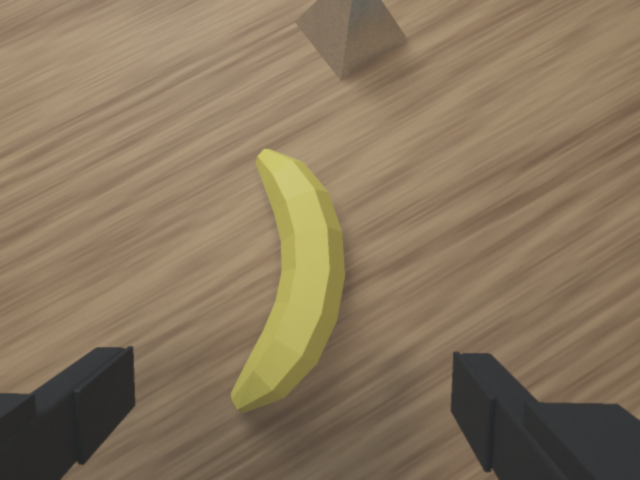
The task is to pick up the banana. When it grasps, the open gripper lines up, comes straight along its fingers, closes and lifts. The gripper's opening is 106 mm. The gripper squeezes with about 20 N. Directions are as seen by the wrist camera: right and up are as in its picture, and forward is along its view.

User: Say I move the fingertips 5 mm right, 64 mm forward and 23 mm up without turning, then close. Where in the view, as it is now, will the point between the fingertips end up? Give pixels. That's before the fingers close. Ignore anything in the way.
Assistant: [310, 290]

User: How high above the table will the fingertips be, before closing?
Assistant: 8 mm

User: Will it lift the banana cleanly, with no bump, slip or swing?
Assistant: Yes
